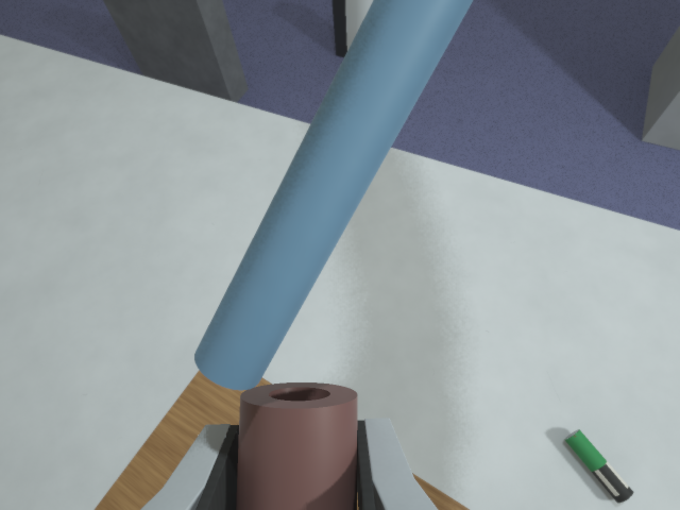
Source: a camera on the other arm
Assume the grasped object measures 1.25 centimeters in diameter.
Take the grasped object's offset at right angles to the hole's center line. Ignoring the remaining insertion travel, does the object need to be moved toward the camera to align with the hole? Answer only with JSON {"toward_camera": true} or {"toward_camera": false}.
{"toward_camera": false}
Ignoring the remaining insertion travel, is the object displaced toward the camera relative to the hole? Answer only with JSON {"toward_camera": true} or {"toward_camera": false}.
{"toward_camera": true}
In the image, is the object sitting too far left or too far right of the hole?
Left
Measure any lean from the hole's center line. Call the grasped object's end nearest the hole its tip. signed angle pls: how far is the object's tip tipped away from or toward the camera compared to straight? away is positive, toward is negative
+25.2°
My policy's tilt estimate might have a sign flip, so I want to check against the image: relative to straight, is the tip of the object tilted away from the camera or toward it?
The tip is tilted away from the camera.
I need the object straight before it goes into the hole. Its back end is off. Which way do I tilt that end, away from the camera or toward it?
Away from the camera.
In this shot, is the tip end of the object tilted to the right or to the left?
It's tilted to the left.
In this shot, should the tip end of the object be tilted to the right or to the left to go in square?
It should be tilted to the right.
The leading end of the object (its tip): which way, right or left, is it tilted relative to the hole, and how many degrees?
Left, 24.4°
